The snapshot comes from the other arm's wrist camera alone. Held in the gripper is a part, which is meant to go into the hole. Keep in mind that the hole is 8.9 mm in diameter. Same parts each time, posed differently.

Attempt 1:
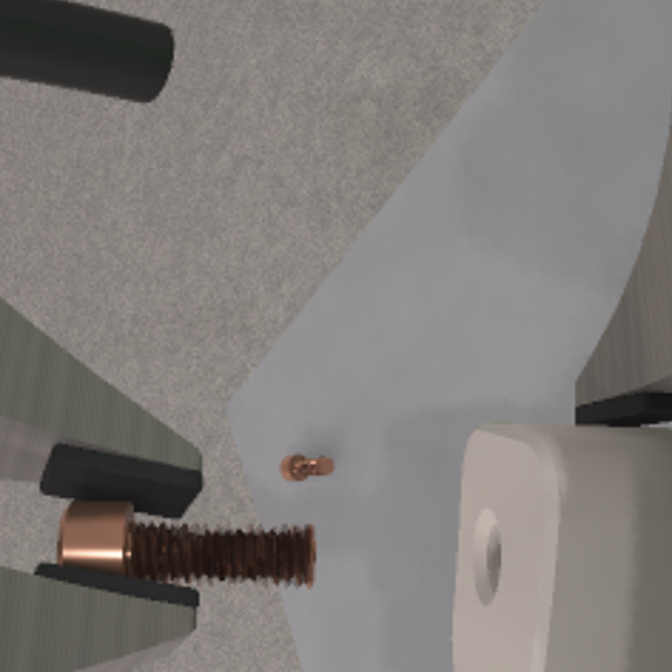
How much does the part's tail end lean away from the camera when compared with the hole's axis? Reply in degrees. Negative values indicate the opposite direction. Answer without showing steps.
0
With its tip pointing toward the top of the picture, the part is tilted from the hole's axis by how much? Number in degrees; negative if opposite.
0
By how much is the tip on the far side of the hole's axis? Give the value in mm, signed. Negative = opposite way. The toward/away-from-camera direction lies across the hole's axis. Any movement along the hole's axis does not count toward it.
0.0
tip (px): x=312, y=556

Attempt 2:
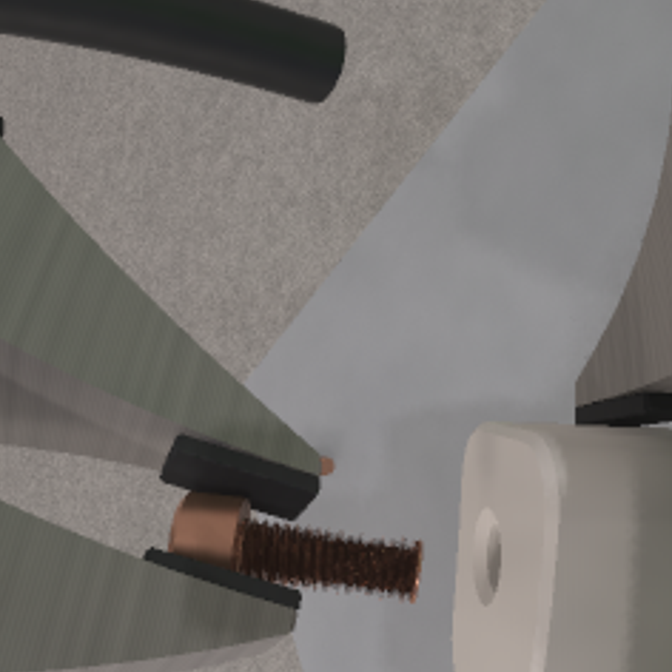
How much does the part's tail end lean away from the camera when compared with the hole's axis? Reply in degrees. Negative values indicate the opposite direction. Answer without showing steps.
9
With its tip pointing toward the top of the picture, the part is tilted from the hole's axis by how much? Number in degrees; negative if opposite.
-7
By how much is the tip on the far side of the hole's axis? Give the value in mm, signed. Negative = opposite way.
-0.7
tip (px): x=419, y=572

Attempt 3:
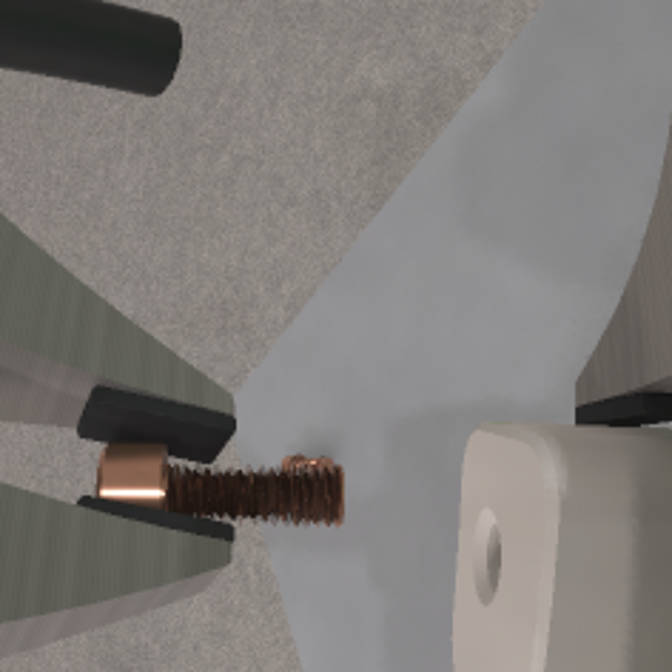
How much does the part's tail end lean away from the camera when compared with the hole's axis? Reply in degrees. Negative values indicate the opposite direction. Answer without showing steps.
0
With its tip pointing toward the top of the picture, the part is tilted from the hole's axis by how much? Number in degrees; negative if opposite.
0
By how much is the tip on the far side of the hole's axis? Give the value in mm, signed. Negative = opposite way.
3.6
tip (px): x=341, y=495

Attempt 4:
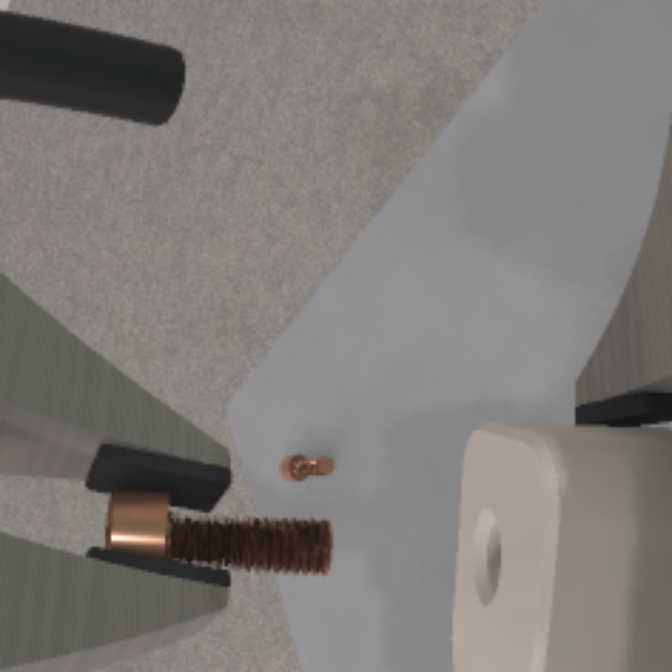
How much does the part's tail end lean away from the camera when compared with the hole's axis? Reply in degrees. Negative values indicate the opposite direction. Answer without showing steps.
-4
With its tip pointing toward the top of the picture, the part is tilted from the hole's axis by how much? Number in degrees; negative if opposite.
-2
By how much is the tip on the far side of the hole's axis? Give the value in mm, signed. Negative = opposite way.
13.6
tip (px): x=327, y=547

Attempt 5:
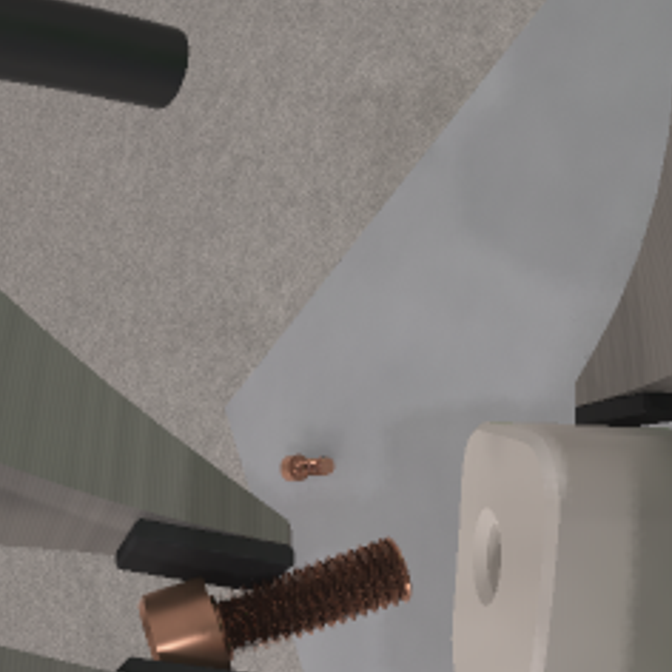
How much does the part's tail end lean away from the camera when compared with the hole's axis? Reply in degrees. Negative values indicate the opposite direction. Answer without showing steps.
-4
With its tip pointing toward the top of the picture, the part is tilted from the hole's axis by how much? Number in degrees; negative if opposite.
19
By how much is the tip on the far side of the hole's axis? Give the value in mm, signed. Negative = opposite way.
-4.1
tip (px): x=399, y=568

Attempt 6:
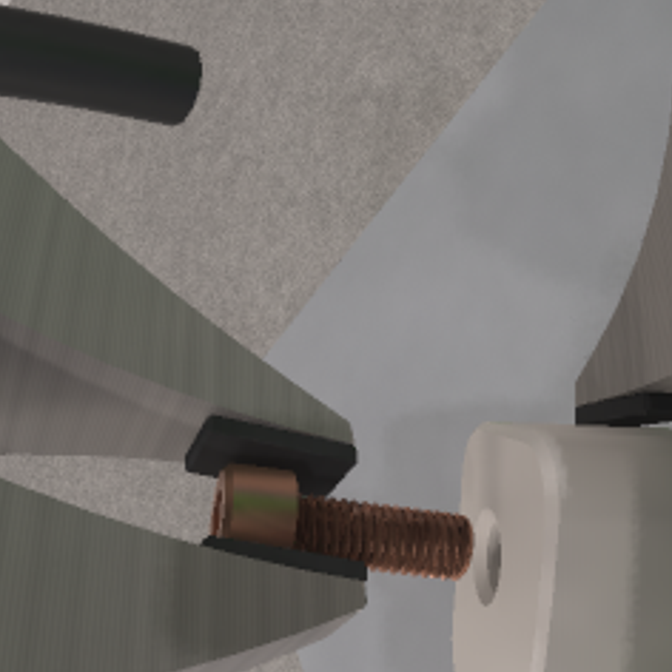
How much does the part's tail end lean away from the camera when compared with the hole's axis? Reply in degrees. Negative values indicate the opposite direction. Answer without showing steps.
-9
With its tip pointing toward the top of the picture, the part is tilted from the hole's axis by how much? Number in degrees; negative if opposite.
-6
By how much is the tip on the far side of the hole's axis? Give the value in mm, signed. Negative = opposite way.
-1.9
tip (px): x=460, y=547
